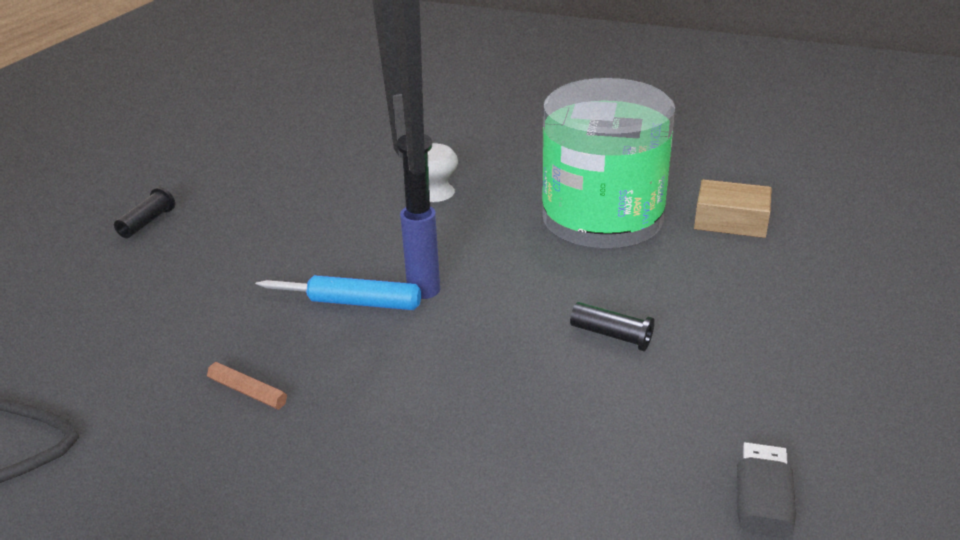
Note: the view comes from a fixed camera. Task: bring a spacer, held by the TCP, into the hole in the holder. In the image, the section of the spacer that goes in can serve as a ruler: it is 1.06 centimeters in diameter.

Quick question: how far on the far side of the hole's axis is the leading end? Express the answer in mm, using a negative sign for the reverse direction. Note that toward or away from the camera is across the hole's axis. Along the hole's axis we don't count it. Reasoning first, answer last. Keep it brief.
Leading end at [418, 206], hole at [417, 213]
Gap along the axis ≈ 3.1 mm
Pushed straight in, it lands at [418, 212]
Its miss has a component of 0.1 px further from the camera
Scale that way ≈ 1.17 px/mm
Offset = 0.1 / 1.17 = 0.1 mm
Answer: 0.1

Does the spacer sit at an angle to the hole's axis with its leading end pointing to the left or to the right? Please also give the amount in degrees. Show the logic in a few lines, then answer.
Leading end at [418, 206]
10 mm back along its center line: [417, 187]
If it were straight, that would be at [416, 186]
The difference has a component of 0.5 px to the right
At about 2.37 px/mm, that's 0.5 / 2.37 = 0.2 mm
Its top leans asin(0.2 / 10) = 1° that way, so its leading end points to the left
Answer: left, 1°

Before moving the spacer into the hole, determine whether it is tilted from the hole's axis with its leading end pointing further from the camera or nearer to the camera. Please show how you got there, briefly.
If it were straight, the spacer would be seen about 60° from end-on
It's seen about 54° from end-on
Its top leans 60 - 54 = 6° nearer to the camera, so its leading end points further from the camera
Answer: further
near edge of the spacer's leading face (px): [418, 214]
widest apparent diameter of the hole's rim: 28 px
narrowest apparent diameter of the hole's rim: 14 px
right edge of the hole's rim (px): [431, 212]
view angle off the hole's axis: 60°
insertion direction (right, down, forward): [0.03, 0.82, 0.57]
